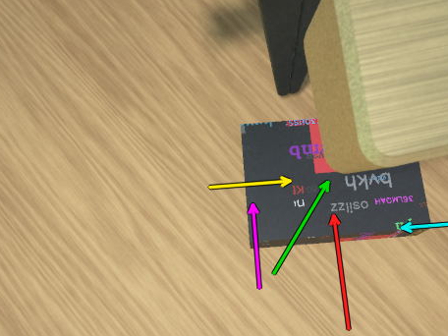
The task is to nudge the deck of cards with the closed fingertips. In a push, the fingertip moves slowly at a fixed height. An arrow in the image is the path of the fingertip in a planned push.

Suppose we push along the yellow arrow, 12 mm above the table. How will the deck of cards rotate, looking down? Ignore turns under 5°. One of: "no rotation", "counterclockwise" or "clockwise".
no rotation
